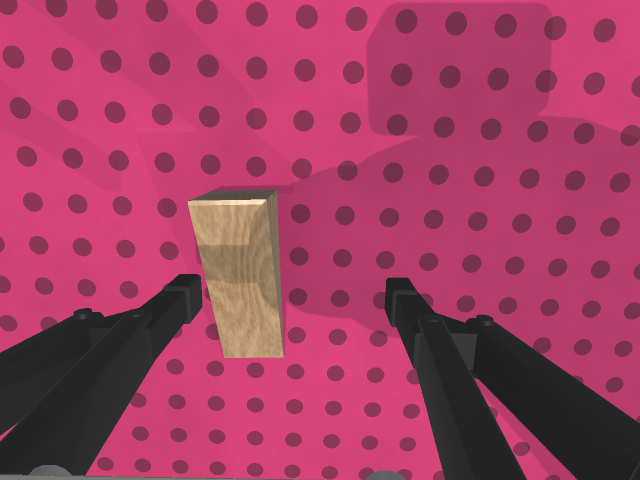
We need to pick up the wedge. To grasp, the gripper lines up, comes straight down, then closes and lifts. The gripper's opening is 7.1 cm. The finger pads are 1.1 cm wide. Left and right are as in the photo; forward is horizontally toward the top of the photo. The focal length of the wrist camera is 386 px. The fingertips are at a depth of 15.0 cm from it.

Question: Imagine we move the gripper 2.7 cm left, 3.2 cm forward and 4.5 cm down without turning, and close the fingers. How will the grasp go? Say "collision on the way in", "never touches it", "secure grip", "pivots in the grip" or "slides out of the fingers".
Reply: secure grip

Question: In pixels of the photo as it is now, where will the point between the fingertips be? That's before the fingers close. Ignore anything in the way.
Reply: [243, 194]

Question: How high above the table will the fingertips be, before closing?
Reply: 0.9 cm

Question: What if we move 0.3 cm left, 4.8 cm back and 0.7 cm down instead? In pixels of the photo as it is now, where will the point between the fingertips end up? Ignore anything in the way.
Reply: [289, 391]

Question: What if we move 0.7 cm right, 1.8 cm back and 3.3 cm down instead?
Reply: [314, 301]

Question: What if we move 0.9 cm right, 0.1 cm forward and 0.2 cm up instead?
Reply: [317, 292]

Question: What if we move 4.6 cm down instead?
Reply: [300, 258]

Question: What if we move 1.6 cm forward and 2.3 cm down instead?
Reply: [296, 239]

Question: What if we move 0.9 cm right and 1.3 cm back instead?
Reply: [317, 322]
